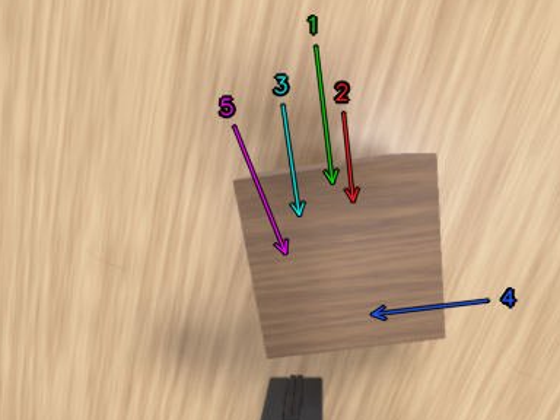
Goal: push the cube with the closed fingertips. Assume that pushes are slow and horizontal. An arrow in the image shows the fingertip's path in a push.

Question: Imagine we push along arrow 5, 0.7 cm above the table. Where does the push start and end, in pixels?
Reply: From [234, 126] to [285, 253]

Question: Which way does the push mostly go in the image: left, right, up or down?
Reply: down

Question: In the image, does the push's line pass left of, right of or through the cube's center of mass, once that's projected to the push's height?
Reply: Left of it

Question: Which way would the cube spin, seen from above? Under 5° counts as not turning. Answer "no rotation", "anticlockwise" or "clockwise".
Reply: anticlockwise
